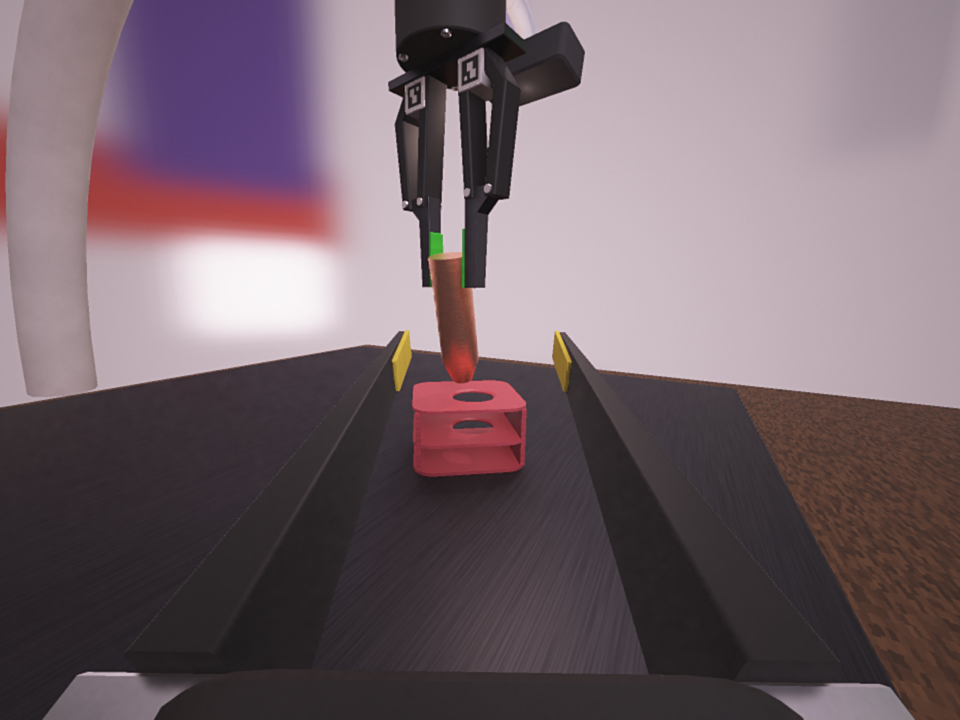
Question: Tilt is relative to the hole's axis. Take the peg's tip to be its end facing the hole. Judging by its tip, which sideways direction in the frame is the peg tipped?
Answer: Right
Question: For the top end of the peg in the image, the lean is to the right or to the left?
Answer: left
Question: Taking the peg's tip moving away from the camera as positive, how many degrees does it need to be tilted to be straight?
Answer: -13.8°
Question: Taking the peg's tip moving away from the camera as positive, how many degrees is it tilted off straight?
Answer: 13.8°
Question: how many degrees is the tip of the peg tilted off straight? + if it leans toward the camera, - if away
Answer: -13.8°
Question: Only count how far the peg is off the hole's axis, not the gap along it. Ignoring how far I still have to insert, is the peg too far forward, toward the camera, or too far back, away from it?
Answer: It's too far back.
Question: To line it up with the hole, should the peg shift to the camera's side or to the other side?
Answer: the camera's side
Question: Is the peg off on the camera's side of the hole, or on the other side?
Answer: the other side
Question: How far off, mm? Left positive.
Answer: 7.6 mm
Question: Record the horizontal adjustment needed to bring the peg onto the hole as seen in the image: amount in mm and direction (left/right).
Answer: 7.6 mm right
